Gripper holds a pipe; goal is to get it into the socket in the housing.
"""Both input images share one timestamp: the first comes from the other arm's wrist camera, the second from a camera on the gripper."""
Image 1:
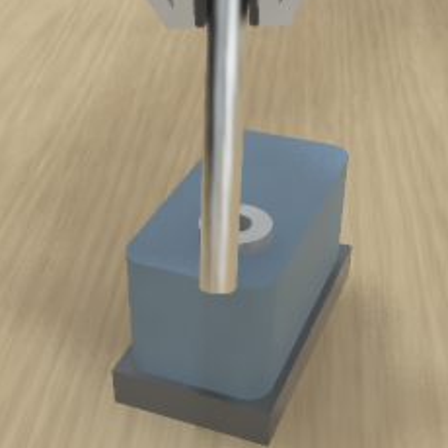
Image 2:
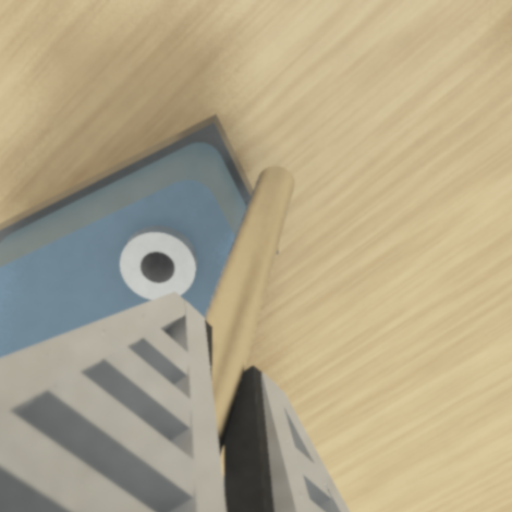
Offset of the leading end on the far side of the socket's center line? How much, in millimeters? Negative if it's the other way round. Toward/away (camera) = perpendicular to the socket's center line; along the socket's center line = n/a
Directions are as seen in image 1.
-31
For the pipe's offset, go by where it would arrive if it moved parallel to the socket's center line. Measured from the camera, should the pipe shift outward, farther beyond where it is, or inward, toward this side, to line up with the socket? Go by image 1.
Outward
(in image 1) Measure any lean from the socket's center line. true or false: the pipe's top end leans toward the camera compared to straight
false
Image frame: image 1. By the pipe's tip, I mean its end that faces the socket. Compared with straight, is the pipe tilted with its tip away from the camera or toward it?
It's tilted with its tip toward the camera.
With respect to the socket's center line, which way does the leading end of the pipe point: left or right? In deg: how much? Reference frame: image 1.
Left, 1.2°
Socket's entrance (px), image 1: x=235, y=223
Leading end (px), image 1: x=217, y=286
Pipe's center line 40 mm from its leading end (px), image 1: x=225, y=64
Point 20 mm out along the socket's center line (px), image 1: x=237, y=138
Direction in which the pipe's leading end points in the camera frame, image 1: [-0.02, 0.92, 0.40]
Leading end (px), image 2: x=276, y=183
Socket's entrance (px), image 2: x=157, y=267
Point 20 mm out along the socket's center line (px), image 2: x=141, y=316
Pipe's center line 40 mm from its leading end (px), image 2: x=229, y=322
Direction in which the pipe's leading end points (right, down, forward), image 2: [0.23, -0.60, 0.77]
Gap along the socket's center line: 6 mm
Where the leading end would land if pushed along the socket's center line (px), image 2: x=274, y=174
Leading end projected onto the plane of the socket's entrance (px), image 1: x=217, y=310
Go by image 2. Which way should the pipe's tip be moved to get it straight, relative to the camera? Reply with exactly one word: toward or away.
away
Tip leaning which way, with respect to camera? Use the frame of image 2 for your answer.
Toward the camera.
